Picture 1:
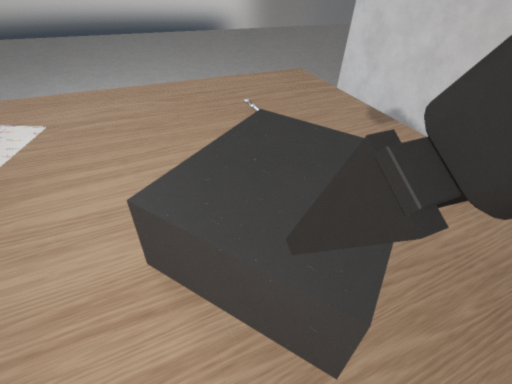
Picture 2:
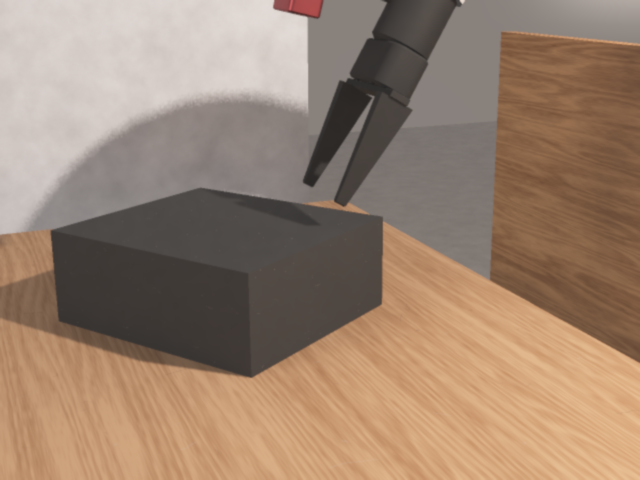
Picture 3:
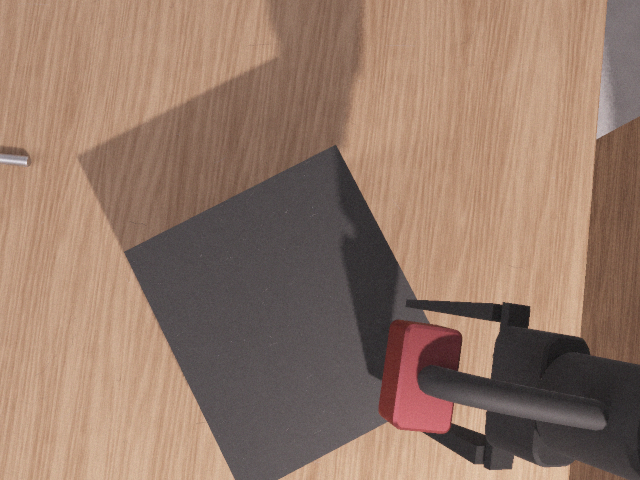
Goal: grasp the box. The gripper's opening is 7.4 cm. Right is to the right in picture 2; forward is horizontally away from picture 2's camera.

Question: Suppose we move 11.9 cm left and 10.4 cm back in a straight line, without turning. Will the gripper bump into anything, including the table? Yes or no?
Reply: No
